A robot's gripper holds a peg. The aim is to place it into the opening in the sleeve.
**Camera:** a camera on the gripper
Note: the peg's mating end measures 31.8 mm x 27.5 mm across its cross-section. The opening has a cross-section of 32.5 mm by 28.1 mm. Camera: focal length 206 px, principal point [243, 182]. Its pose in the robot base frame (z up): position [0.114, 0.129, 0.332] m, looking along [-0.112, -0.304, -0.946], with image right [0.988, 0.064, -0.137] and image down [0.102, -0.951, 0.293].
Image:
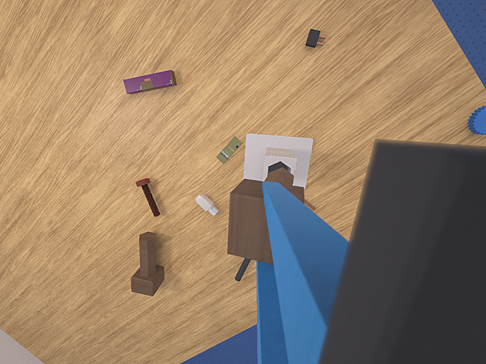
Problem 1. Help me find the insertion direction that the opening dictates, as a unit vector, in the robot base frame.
[0.00, 0.00, -1.00]
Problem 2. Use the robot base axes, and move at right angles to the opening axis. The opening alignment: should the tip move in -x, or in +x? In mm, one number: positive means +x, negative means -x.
-1.9
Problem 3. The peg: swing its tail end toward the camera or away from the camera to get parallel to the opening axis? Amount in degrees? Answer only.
Away, 2°
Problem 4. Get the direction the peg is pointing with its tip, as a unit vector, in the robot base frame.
[0.14, 0.00, -0.99]
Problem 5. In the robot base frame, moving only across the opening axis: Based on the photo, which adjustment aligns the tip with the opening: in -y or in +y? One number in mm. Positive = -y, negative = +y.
-1.9
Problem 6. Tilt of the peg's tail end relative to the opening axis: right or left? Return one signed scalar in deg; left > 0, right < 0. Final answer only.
+8
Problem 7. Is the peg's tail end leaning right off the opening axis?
No
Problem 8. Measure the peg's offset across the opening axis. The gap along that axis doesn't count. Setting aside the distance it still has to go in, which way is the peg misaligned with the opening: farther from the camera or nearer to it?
Farther
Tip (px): [280, 180]
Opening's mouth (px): [278, 173]
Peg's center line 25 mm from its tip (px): [278, 187]
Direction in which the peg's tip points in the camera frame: [0.27, -0.28, 0.92]
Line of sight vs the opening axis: 15°
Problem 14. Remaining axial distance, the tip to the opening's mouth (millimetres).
Hard to tell from nearly end-on: probably 12 to 39 mm. A look from the side would help.
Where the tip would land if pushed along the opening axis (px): [280, 175]
